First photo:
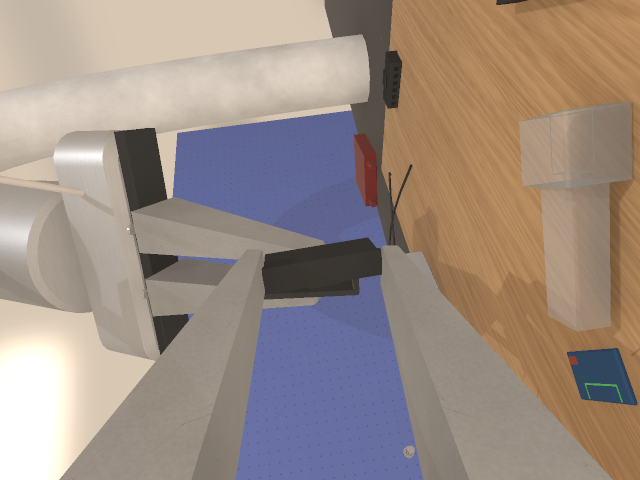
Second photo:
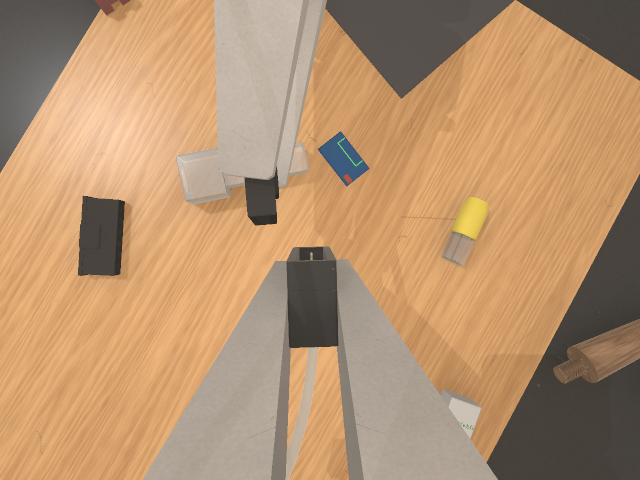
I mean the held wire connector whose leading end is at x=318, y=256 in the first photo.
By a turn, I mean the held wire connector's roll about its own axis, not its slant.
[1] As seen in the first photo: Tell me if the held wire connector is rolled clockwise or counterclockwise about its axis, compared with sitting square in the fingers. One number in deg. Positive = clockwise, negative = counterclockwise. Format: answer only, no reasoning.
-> -6
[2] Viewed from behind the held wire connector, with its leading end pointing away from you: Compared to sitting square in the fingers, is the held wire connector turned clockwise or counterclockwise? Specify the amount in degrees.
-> 6° counterclockwise
